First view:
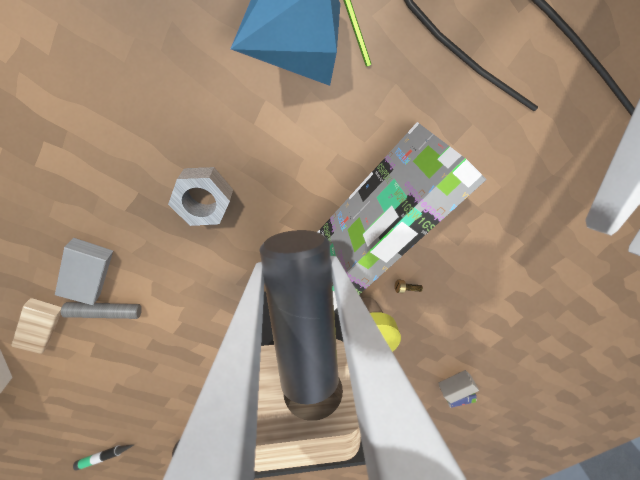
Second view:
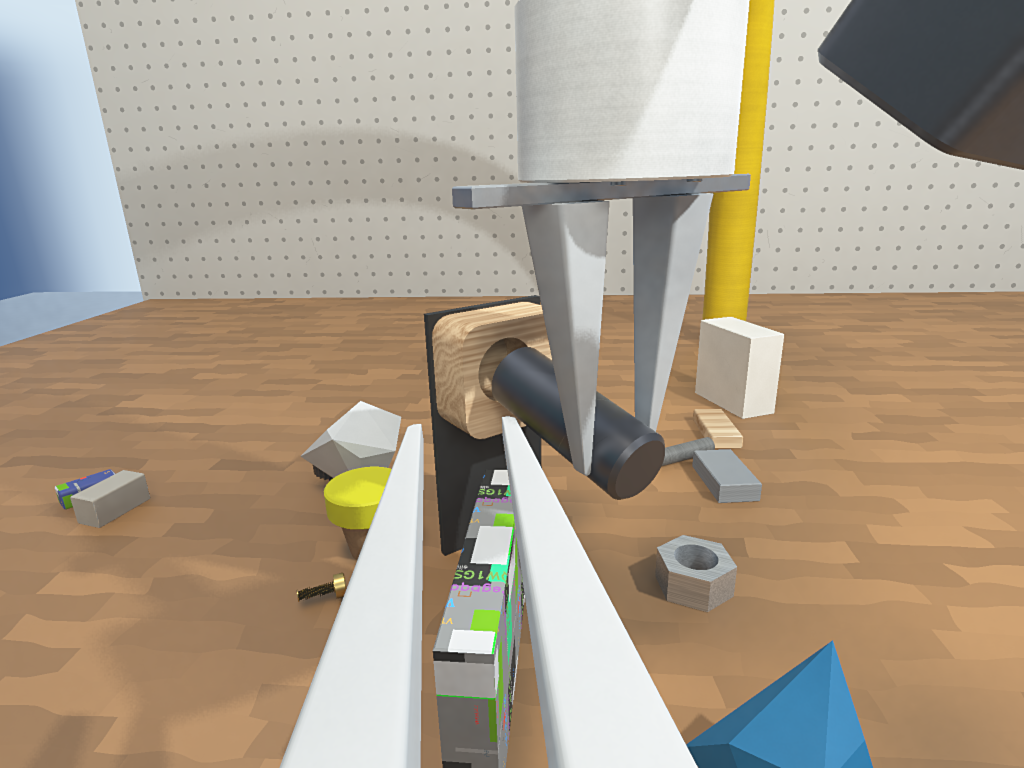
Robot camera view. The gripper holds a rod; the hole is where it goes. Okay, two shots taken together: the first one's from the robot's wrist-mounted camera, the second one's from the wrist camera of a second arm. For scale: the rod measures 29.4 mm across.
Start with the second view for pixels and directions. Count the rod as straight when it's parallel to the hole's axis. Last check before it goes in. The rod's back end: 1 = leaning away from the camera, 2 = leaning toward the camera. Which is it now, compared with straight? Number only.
1
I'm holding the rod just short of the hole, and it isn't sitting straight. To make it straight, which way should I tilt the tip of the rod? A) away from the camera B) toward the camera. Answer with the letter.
A
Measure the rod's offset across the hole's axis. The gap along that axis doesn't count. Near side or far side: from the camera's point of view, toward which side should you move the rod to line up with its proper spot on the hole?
Near side
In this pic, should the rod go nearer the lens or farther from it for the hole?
Nearer
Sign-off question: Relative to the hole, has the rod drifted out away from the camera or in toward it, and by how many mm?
Out away from the camera, 2 mm
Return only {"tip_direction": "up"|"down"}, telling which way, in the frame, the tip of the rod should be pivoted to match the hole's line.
{"tip_direction": "down"}
